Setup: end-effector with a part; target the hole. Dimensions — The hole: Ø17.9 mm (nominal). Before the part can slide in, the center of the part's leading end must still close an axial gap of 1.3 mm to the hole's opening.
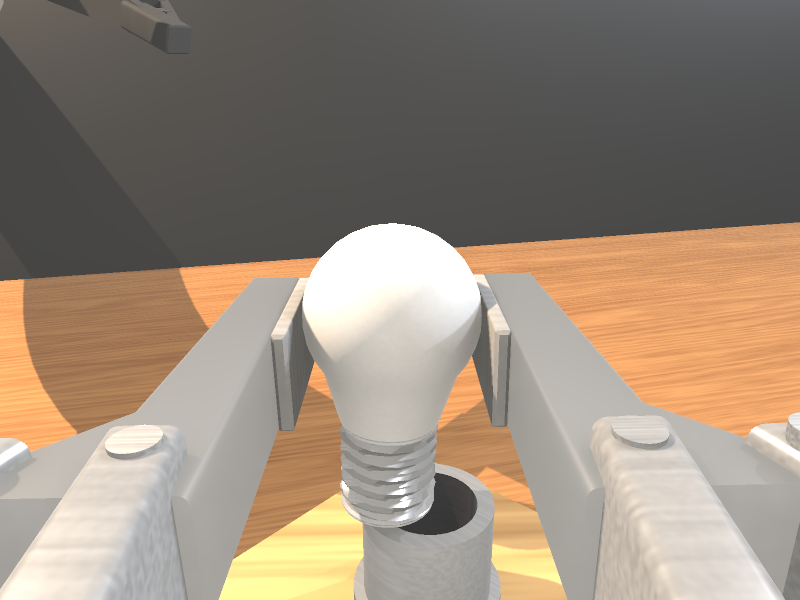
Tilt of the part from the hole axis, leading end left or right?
Left
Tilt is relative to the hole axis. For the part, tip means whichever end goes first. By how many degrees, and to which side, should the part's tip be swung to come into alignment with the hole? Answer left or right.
2 degrees, right
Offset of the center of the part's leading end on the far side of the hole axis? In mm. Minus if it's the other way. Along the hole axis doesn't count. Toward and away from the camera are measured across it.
-1.2
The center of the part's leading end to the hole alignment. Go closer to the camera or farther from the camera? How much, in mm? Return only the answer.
Farther, 1.2 mm
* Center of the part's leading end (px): [387, 498]
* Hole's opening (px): [427, 501]
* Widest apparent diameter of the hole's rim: 98 px
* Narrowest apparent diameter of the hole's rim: 63 px
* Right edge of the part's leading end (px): [430, 500]
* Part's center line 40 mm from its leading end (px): [392, 285]
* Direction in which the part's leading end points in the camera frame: [-0.03, 0.95, 0.32]
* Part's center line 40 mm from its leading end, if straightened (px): [384, 285]
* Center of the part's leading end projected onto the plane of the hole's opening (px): [387, 505]
